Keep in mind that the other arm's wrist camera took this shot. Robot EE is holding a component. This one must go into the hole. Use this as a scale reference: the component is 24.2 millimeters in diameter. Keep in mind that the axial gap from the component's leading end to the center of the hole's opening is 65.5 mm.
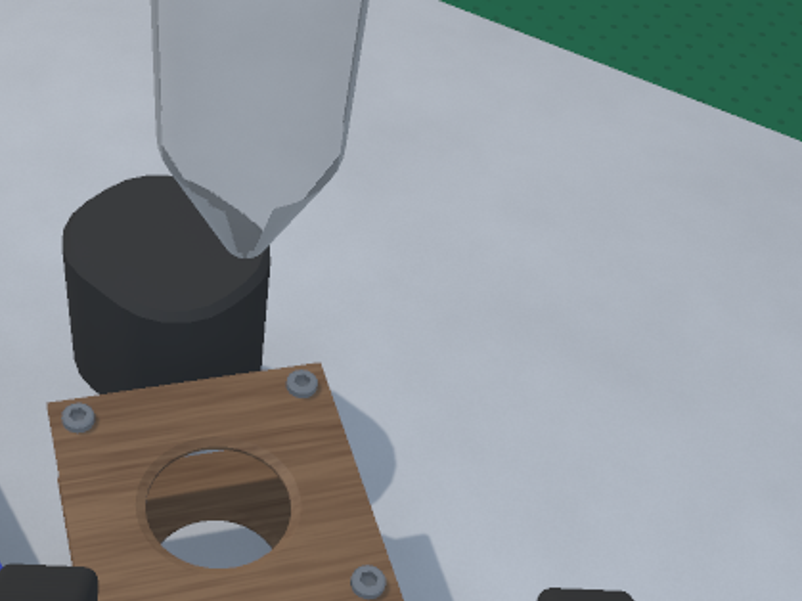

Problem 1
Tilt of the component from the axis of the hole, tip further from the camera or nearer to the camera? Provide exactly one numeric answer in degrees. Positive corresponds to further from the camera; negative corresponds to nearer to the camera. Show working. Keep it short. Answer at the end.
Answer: If it were straight, the component would be seen about 46° from end-on
It's seen about 38° from end-on
Its tail end leans 46 - 38 = 8° nearer to the camera, so its tip points further from the camera
Final answer: +8
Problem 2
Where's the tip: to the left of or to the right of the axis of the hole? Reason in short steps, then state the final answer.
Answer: Tip at (245, 241), hole at (218, 502)
Gap along the axis ≈ 65.5 mm
Pushed straight in, it lands at (229, 496)
Its miss has a component of 10.6 px to the right
Scale that way ≈ 5.34 px/mm
Offset = 10.6 / 5.34 = 2.0 mm
Final answer: Right
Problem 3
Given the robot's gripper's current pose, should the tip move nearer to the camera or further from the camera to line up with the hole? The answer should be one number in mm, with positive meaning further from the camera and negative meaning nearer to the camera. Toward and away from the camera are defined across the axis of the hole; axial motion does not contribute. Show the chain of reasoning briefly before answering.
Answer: Tip at (245, 241), hole at (218, 502)
Gap along the axis ≈ 65.5 mm
Pushed straight in, it lands at (229, 496)
Its miss has a component of 7.2 px further from the camera
Scale that way ≈ 4.44 px/mm
Offset = 7.2 / 4.44 = 1.6 mm
Final answer: -1.6
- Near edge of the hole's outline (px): (215, 565)
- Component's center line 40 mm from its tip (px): (258, 22)
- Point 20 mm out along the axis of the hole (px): (221, 438)
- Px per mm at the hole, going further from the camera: 4.5
